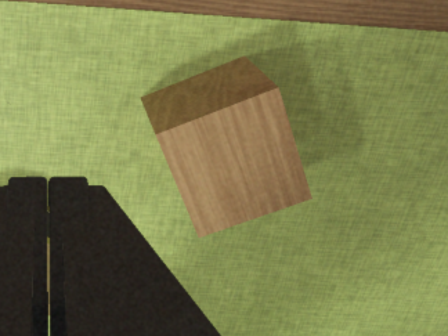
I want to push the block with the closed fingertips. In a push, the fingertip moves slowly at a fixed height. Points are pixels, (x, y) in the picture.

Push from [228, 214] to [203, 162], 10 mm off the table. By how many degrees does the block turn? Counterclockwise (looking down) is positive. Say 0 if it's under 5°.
-25
